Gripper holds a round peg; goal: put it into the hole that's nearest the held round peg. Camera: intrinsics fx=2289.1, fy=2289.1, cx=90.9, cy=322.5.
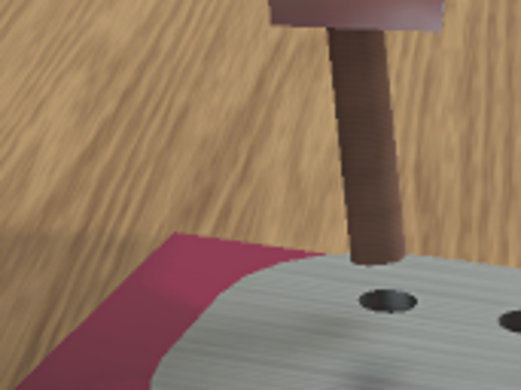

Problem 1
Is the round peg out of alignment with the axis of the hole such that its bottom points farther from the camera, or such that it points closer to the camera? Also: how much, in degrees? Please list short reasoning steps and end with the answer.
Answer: If it were straight, the round peg would be seen about 67° from end-on
It's seen about 74° from end-on
Its tail end leans 74 - 67 = 7° farther from the camera, so its bottom points closer to the camera
Answer: 7° closer
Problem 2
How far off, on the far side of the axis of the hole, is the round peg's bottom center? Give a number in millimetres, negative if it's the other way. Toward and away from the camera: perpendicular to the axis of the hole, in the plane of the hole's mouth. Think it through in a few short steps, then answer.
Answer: Bottom at [378, 257], hole at [387, 301]
Gap along the axis ≈ 6.5 mm
Pushed straight in, it lands at [376, 319]
Its miss has a component of 19.1 px closer to the camera
Scale that way ≈ 4.17 px/mm
Offset = 19.1 / 4.17 = 4.6 mm
Answer: -4.6
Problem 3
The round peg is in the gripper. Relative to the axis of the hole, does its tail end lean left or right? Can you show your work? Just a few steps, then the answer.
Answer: Bottom at [378, 257]
20 mm back along its center line: [357, 51]
If it were straight, that would be at [386, 56]
The difference has a component of 29.5 px left
At about 10.9 px/mm, that's 29.5 / 10.9 = 2.7 mm
Its tail end leans asin(2.7 / 20) = 8° that way, so its bottom points right
Answer: left
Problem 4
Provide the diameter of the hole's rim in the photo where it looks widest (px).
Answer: 59
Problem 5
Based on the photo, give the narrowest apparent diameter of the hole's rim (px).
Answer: 24
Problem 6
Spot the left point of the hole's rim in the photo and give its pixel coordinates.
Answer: [358, 299]
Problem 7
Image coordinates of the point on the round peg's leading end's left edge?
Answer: [350, 260]
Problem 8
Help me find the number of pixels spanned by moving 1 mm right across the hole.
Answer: 10.3
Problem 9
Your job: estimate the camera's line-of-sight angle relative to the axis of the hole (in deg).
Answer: 66
